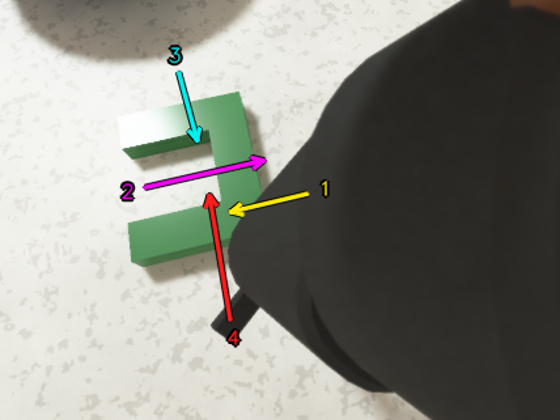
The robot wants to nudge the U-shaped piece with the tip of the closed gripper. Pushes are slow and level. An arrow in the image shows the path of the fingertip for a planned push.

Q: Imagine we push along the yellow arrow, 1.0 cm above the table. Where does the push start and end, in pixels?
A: From [307, 193] to [231, 211]

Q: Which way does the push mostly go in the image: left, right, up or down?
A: left

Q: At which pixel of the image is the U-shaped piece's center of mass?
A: [203, 172]

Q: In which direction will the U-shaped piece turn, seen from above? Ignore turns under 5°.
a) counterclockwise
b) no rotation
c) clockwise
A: c
